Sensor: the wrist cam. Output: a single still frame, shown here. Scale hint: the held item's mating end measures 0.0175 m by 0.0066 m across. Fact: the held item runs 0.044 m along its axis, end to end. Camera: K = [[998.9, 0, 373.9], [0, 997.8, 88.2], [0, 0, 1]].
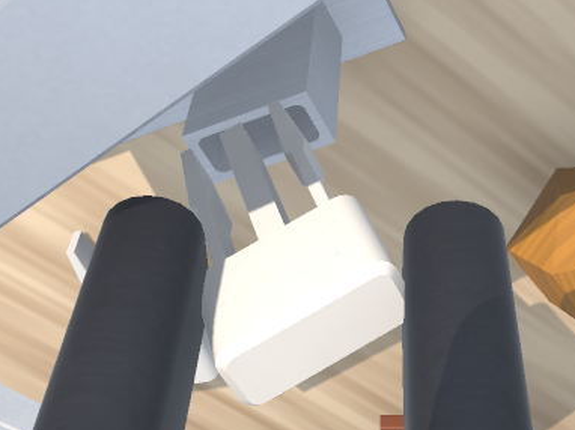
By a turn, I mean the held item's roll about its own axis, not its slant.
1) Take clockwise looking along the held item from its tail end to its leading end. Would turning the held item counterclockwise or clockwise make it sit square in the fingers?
Clockwise
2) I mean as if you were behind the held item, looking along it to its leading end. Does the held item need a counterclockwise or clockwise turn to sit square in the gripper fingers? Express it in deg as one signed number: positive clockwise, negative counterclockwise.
25
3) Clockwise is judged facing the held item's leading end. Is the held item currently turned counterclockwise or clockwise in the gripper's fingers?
Clockwise
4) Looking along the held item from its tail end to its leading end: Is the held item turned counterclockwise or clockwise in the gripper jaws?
Counterclockwise
